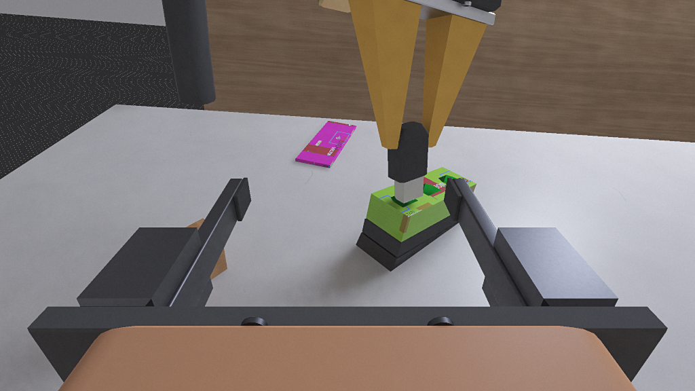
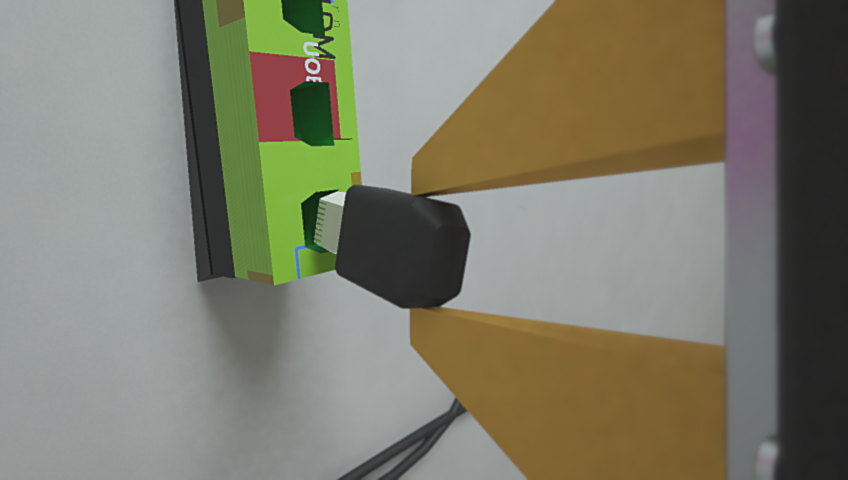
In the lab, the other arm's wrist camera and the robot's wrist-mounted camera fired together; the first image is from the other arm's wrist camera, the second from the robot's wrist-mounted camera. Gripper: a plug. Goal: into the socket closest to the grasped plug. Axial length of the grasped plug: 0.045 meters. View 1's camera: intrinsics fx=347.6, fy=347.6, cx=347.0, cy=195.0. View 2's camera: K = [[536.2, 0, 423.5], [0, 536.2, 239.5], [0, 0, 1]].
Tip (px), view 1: (407, 196)
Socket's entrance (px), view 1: (403, 199)
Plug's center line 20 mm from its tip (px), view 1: (407, 166)
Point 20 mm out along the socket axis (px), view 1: (411, 171)
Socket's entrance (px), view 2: (322, 222)
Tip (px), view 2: (336, 221)
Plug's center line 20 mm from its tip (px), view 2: (378, 237)
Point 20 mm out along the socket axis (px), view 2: (375, 225)
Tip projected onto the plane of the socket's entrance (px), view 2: (328, 221)
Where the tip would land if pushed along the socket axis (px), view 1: (405, 201)
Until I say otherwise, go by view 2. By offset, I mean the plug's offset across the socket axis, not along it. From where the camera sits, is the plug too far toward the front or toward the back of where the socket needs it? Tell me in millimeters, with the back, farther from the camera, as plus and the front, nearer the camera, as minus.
+2 mm
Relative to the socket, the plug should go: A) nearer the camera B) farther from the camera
A
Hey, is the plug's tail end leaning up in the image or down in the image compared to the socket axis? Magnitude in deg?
8° down
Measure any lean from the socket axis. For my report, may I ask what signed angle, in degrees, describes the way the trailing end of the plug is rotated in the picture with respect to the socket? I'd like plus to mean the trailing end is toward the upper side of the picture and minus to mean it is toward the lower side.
-8°
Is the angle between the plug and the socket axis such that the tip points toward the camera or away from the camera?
Away
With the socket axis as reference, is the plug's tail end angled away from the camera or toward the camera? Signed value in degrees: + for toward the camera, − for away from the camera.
10
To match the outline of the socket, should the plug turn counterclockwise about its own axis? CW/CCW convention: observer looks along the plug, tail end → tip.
Yes
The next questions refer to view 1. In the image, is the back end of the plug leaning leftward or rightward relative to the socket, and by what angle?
Leftward, 13°
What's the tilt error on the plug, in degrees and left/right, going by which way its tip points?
13° right
